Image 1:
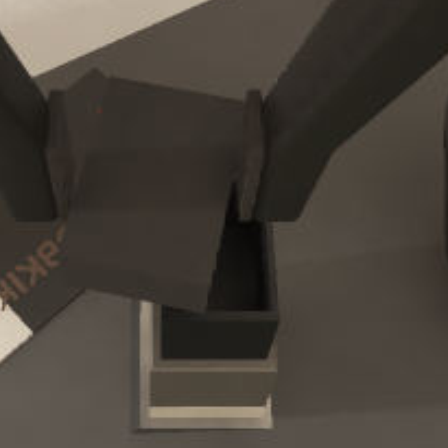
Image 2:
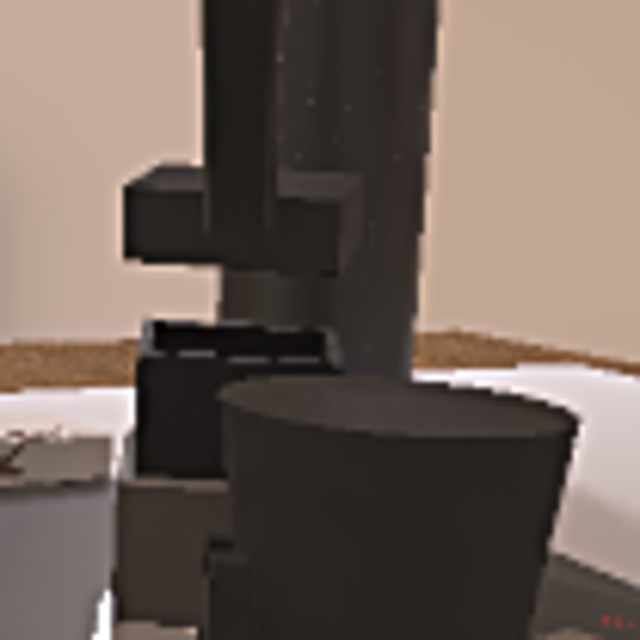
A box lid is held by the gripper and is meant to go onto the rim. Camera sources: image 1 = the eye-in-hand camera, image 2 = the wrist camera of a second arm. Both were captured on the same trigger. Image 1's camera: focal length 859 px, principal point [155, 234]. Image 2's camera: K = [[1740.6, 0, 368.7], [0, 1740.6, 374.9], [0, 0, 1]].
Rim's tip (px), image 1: [217, 242]
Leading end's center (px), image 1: [156, 209]
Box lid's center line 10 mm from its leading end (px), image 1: [157, 181]
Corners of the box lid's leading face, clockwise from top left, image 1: [113, 115], [242, 139], [205, 314], [63, 284]
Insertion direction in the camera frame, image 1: [0.00, 0.48, 0.88]
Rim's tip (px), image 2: [240, 340]
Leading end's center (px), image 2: [245, 253]
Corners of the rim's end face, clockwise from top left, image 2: [143, 318], [335, 329], [343, 365], [137, 352]
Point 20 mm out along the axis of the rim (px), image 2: [248, 218]
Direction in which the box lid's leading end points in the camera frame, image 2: [-0.04, 0.96, 0.28]
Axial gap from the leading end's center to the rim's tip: 12 mm
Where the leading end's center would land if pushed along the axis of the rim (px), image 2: [241, 322]
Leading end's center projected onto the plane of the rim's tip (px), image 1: [156, 241]
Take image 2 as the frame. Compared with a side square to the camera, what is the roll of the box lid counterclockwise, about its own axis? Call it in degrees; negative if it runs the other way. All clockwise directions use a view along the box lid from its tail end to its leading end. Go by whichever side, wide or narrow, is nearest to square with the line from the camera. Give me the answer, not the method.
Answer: -12
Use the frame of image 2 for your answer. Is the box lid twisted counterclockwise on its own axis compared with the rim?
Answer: No
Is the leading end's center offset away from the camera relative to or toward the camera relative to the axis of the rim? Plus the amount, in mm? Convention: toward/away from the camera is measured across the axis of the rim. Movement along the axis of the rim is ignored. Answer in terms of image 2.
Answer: Away, 11 mm
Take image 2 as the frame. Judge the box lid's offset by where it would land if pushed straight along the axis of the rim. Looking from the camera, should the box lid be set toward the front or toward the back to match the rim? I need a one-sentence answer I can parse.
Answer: It should be set toward the front.
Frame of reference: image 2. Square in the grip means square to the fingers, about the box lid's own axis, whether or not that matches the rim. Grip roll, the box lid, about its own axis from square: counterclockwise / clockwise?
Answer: Clockwise
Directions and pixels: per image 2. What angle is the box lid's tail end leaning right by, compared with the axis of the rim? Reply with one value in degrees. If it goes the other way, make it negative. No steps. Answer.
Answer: -3
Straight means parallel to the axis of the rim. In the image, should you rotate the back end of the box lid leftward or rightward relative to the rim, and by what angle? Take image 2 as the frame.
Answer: Rightward, 3°
